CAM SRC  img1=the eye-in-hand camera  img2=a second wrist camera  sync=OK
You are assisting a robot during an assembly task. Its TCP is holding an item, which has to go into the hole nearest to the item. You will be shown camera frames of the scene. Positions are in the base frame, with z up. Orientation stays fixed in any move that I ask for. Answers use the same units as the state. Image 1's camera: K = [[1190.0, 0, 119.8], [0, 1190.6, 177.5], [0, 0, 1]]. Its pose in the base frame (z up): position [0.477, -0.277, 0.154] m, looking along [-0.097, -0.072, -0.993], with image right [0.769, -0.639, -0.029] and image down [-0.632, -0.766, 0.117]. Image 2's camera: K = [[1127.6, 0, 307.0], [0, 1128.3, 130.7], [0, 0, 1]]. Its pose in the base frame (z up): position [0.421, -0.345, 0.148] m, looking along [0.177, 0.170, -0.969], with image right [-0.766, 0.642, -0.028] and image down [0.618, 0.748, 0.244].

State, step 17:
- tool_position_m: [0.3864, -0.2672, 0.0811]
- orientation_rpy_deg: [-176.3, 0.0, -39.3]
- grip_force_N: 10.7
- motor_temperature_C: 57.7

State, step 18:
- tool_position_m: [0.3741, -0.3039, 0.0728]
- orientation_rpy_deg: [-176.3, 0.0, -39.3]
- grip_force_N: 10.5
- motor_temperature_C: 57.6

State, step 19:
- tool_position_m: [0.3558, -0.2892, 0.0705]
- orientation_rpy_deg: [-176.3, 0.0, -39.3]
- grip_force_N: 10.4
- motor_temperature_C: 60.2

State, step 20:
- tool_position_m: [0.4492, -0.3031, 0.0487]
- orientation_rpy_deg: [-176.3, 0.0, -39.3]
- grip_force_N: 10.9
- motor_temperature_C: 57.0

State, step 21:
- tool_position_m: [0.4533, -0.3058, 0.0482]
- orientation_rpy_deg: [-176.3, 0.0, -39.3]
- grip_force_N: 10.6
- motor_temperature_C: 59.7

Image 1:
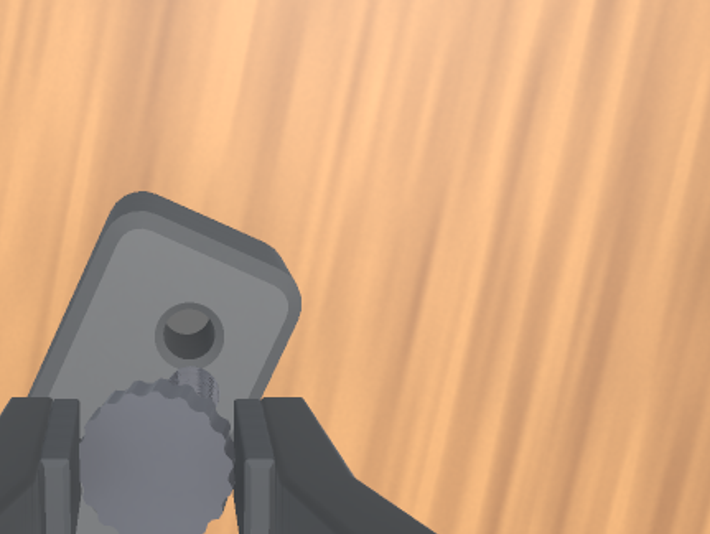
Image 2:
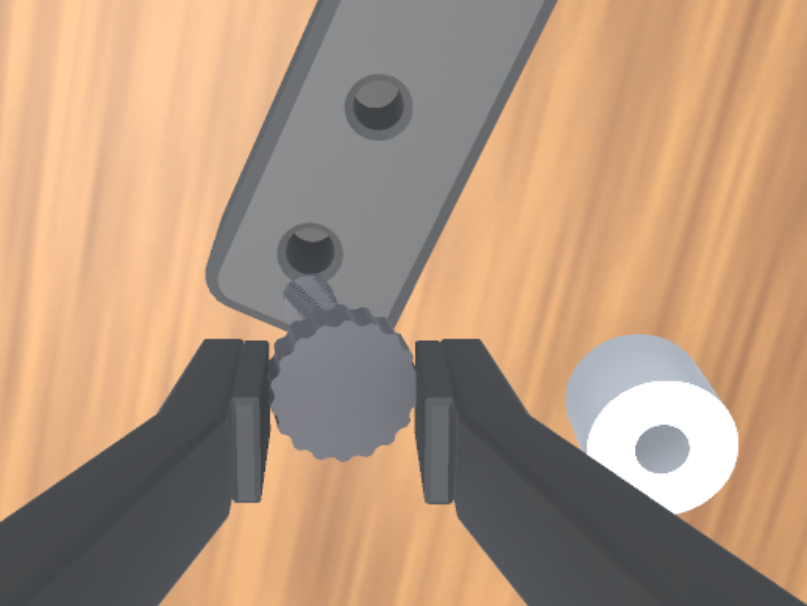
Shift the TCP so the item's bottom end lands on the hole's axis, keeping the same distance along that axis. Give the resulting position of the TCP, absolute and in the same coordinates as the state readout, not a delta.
[0.4543, -0.3047, 0.0482]
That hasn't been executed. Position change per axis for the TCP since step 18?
[0.0792, -0.0019, -0.0246]
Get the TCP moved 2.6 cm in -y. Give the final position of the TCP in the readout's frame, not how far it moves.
[0.4533, -0.3318, 0.0482]
